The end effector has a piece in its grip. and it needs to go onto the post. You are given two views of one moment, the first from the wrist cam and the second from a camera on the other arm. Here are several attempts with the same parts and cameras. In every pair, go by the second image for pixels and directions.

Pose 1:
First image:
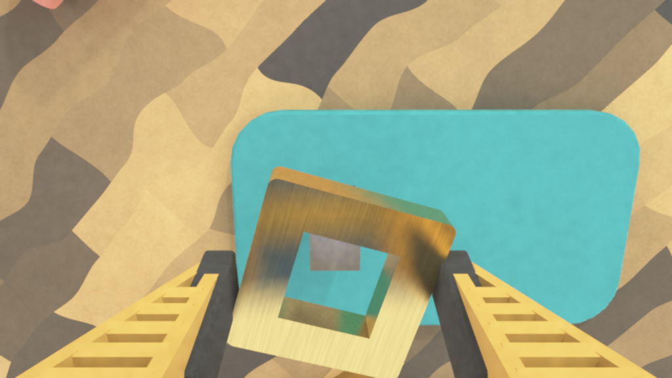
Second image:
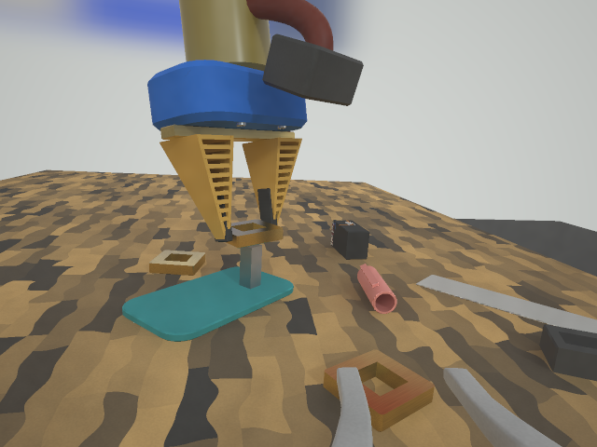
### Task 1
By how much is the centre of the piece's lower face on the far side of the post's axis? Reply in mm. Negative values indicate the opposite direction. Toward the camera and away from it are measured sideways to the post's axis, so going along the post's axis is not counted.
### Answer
+1.4
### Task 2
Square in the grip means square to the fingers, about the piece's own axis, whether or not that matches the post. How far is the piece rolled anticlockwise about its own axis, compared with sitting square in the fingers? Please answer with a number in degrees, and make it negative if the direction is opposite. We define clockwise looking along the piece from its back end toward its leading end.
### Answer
-17
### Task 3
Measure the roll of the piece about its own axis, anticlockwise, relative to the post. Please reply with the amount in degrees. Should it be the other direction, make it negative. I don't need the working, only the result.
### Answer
-17
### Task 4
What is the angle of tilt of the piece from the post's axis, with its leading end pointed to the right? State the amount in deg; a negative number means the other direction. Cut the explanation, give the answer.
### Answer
+4
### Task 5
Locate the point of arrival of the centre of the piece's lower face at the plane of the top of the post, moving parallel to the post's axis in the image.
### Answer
(248, 244)

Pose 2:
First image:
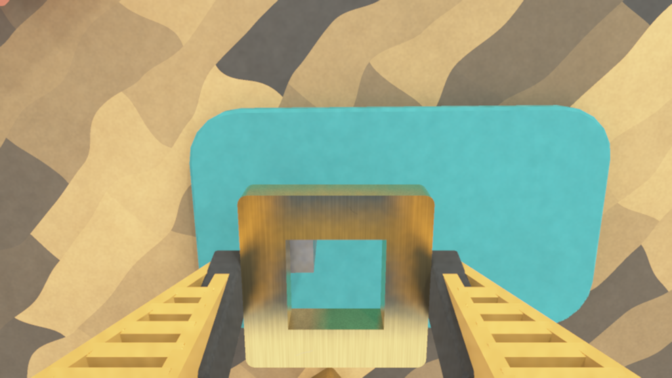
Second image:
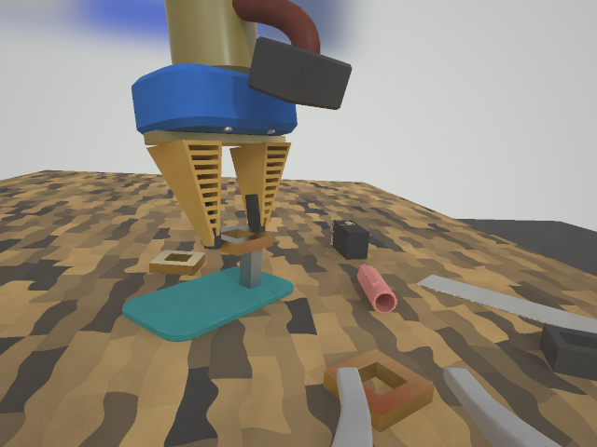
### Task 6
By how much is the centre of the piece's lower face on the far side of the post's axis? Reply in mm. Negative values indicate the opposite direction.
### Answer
-3.9
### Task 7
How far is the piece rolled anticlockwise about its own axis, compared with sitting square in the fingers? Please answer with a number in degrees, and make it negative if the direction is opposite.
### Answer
0
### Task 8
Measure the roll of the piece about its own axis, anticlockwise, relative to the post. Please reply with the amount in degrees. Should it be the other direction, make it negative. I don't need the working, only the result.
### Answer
0
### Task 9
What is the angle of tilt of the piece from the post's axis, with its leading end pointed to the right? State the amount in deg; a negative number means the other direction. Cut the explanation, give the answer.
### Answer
0
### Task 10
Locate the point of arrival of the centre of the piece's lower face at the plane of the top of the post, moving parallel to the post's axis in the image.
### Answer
(237, 246)

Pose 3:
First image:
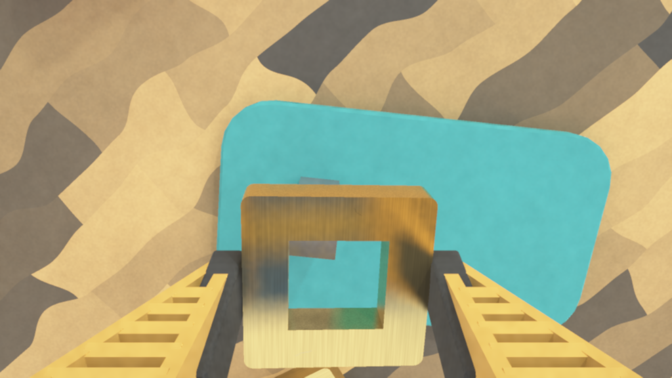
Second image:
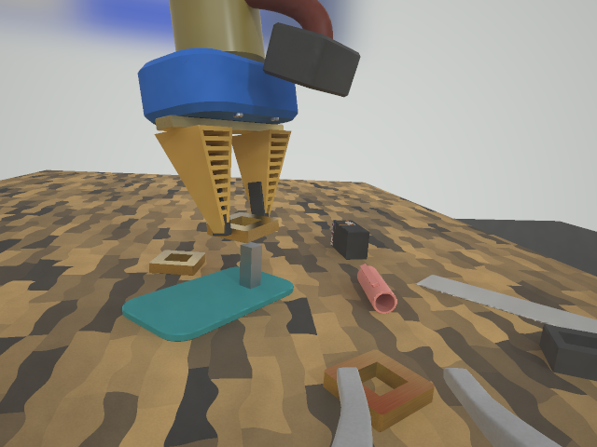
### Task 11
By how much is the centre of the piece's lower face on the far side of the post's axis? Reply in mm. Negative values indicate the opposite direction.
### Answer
-1.4
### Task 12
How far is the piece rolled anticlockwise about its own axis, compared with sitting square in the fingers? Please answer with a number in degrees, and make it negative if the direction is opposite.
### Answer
-2
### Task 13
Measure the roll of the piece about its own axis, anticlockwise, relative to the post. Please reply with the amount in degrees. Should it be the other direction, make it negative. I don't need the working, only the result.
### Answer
+4
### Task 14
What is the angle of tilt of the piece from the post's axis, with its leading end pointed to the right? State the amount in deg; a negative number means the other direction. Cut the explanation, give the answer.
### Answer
+4
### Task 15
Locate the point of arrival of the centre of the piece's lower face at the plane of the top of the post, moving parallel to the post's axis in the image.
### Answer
(243, 245)

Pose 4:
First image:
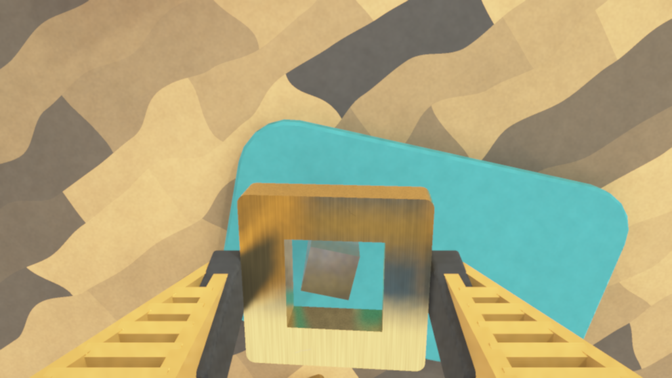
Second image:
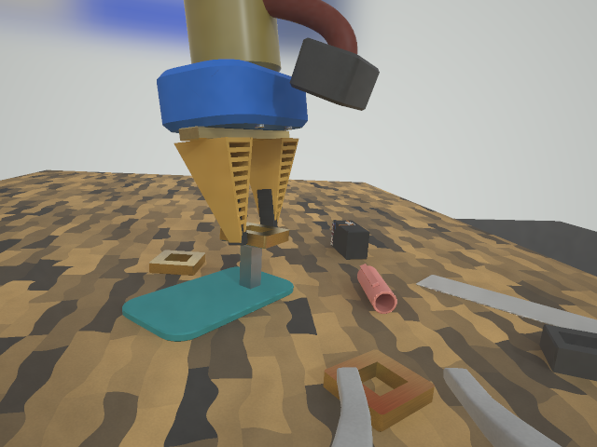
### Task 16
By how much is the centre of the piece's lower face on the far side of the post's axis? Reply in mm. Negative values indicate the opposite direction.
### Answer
-2.9
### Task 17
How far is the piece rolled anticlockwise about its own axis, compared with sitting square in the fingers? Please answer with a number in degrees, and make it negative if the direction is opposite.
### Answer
0
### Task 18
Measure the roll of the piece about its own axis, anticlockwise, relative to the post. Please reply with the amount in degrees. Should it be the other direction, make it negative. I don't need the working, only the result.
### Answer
+13
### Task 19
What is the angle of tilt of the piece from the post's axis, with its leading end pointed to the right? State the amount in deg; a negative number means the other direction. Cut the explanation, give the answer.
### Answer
-3
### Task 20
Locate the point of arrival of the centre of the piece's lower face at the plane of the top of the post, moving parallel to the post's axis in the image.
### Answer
(254, 246)

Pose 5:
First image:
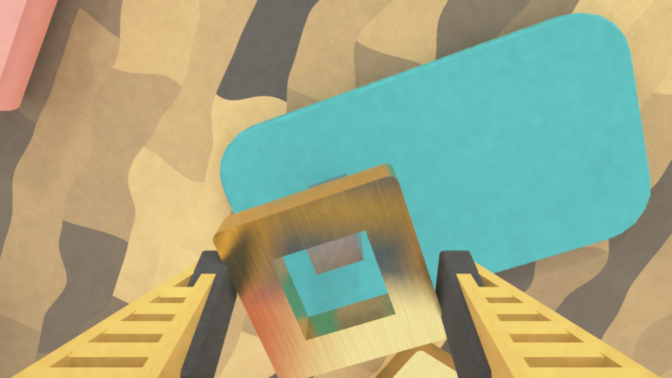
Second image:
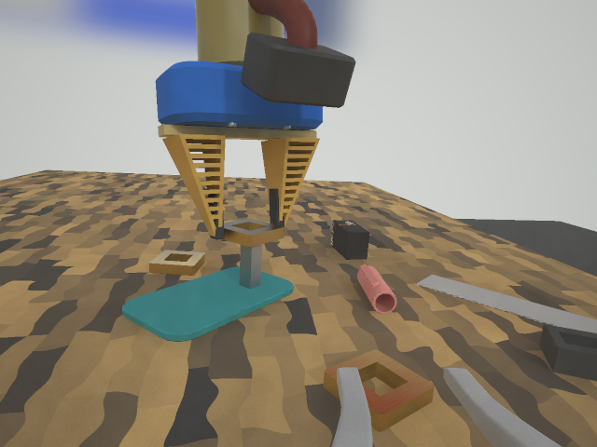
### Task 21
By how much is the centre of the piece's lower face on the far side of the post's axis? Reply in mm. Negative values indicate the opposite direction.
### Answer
+1.5
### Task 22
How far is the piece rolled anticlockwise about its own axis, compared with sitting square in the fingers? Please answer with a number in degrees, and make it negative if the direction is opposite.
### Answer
+20
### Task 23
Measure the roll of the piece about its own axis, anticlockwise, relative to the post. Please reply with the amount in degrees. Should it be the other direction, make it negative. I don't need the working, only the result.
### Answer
0
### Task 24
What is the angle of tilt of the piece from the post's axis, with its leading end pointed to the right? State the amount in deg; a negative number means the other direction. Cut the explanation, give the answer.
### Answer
0
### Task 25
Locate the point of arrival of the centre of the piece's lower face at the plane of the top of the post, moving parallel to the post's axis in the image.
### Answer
(248, 244)
